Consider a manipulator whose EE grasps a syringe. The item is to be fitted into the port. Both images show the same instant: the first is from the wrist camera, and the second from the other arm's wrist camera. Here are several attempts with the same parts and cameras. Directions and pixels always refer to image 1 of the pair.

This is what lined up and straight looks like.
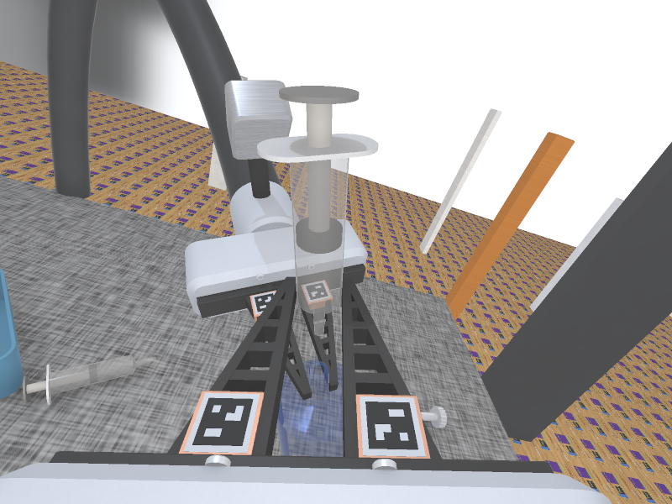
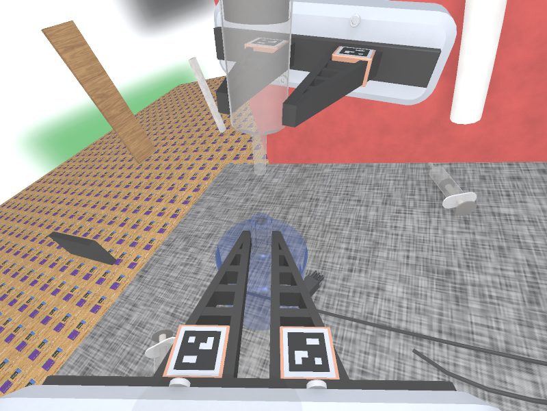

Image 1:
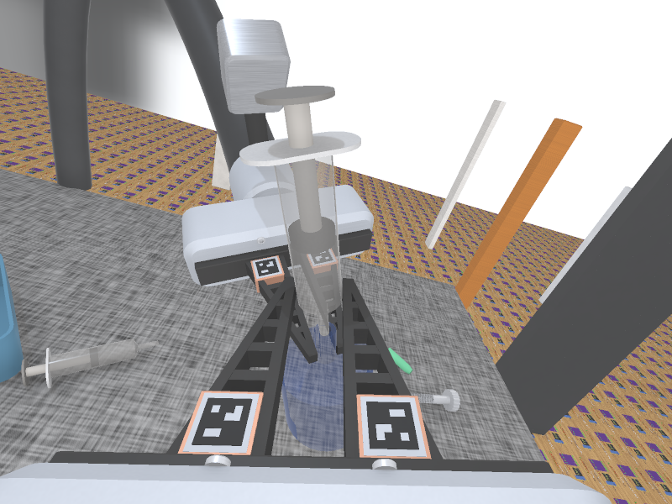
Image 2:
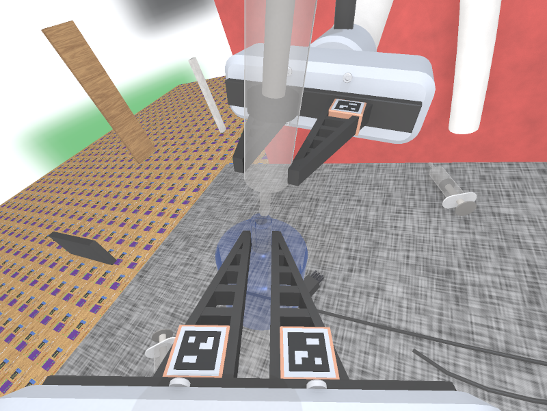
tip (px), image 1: [324, 332]
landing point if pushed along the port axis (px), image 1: [324, 334]

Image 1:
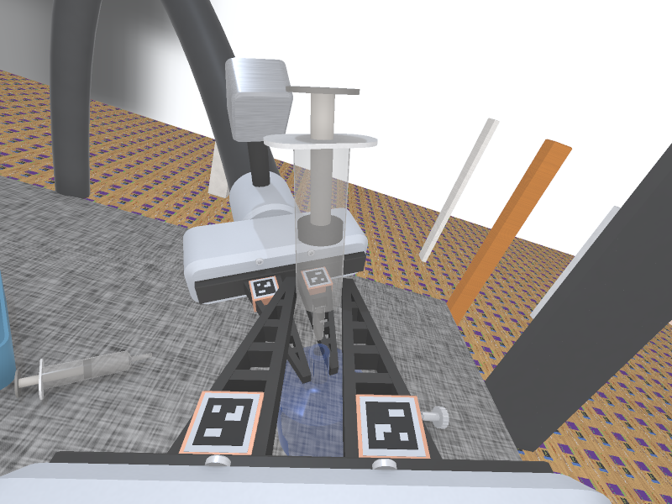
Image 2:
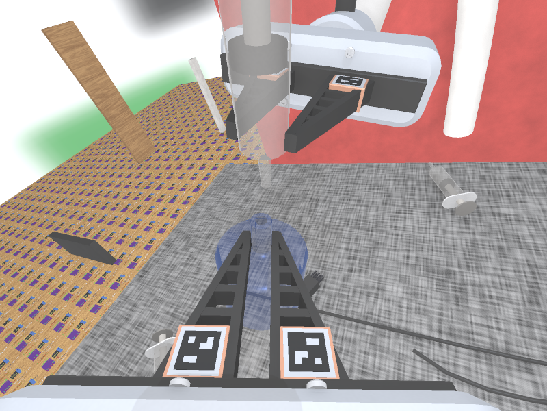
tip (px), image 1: [318, 337]
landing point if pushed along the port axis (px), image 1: [318, 361]
